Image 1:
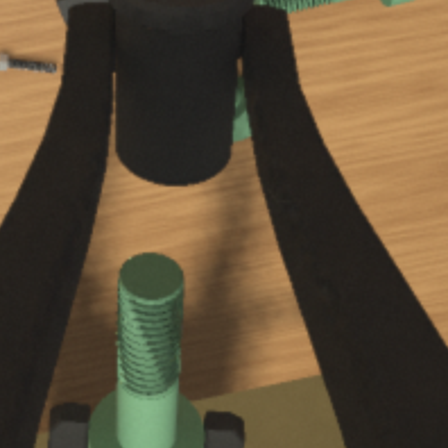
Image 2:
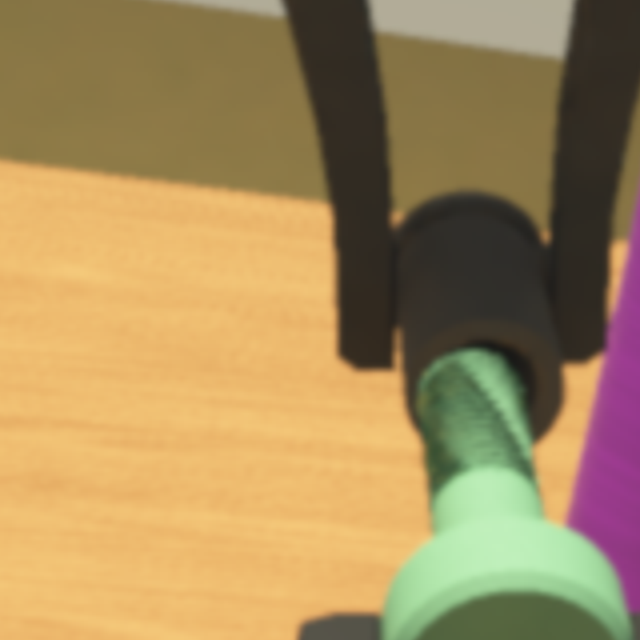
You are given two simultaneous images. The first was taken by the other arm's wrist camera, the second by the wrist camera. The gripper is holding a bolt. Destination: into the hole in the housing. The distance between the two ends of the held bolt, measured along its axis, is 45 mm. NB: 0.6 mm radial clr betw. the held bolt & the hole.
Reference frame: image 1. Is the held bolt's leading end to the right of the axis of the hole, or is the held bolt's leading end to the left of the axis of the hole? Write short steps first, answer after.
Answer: Tip at [151, 275], hole at [173, 145]
Gap along the axis ≈ 17.1 mm
Pushed straight in, it lands at [153, 188]
Its miss has a component of 17.9 px to the left
Scale that way ≈ 7.1 px/mm
Offset = 17.9 / 7.1 = 2.5 mm
=> Left

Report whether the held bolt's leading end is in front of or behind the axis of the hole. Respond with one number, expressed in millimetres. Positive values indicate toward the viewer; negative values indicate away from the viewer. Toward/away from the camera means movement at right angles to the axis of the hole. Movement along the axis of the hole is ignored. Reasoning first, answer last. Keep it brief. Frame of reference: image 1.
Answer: Image 1: tip at [151, 275], hole at [173, 145]
Image 2: tip at [469, 397], hole at [484, 393]
Let g be the gap along the axis, d the offset away from image 1's camera, and s the offset to the right in image 1
s ≈ -2.5 mm
In image 1 it looks 18.8 mm out along the axis: 0.75 g - 0.66 d - 0.01 s = 18.8
In image 2 it looks 0.1 mm out along the axis: 0.48 g + 0.87 d + 0.1 s = 0.1
Solving: g = 17.1 mm, d = -9.0 mm
=> +9.0
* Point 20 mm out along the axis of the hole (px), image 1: [169, 244]
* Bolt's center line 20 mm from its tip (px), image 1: [148, 365]
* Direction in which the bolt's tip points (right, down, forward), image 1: [0.00, -0.84, -0.54]
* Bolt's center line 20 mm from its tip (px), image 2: [486, 509]
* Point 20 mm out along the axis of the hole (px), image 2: [501, 493]
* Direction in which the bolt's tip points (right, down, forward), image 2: [-0.03, -0.54, 0.84]
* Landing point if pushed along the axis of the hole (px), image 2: [457, 315]
